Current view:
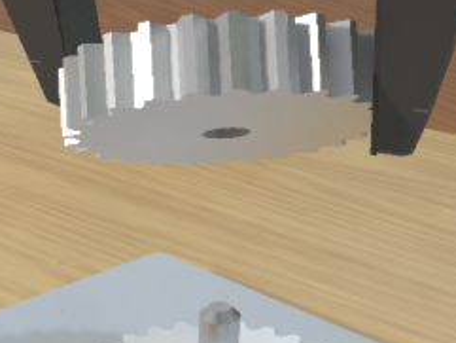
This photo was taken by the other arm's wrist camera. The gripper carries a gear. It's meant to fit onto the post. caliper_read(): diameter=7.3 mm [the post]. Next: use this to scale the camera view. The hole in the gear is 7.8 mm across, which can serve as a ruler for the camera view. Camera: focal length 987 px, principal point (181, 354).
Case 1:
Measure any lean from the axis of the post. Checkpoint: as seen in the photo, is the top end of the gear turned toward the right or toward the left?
left

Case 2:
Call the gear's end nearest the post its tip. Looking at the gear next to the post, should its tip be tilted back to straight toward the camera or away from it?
Its tip should be tilted back away from the camera.

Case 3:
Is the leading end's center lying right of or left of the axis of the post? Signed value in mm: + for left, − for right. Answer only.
0.1
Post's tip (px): (220, 306)
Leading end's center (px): (226, 133)
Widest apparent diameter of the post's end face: 23 px
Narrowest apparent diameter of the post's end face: 10 px
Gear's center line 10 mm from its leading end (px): (222, 70)

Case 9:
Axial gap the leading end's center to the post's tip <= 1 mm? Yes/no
No
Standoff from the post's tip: 30.6 mm
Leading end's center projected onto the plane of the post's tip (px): (219, 306)
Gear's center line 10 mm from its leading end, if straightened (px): (228, 69)
